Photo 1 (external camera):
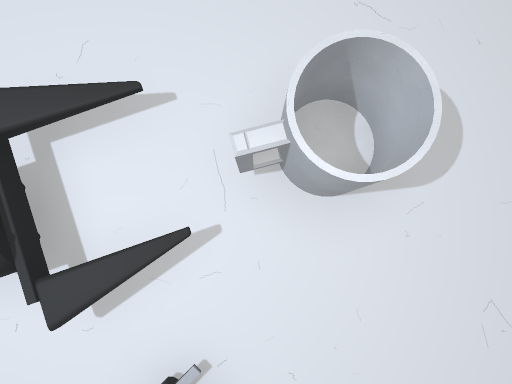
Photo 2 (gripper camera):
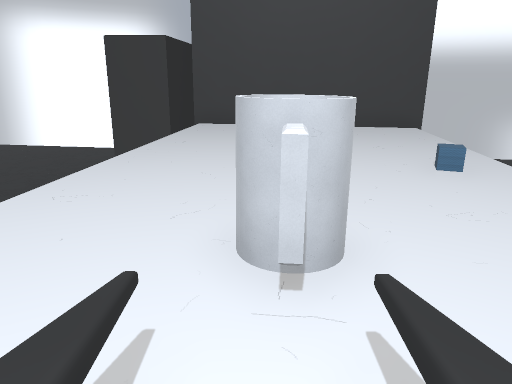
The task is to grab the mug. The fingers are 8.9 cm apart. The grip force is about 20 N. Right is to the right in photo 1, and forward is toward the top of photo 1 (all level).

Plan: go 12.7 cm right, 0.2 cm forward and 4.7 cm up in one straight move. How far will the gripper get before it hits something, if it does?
About 10.9 cm
